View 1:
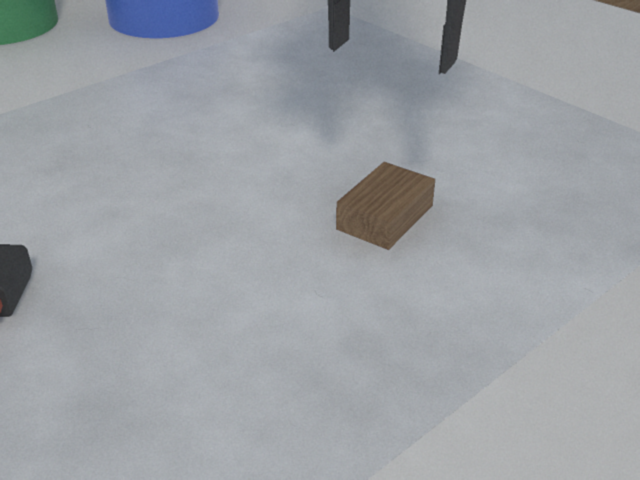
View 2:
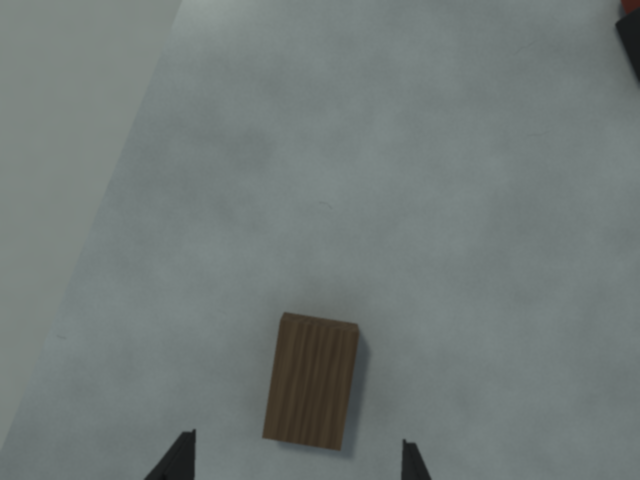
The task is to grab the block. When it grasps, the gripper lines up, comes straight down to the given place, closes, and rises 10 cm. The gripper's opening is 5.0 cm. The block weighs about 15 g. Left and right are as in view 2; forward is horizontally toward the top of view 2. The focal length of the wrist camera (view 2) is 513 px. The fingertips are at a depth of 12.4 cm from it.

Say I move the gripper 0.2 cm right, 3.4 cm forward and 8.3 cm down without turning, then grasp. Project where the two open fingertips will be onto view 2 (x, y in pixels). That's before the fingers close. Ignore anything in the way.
(253, 280) and (378, 285)

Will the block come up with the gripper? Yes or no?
No
